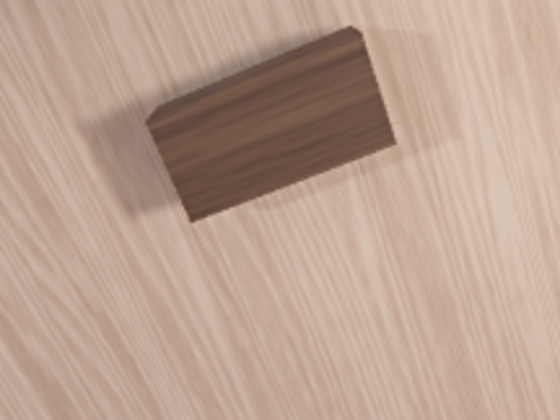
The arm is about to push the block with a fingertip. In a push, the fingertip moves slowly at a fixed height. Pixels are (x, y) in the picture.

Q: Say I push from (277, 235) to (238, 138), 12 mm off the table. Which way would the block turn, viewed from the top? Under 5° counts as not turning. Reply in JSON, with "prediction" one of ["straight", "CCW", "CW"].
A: {"prediction": "CW"}
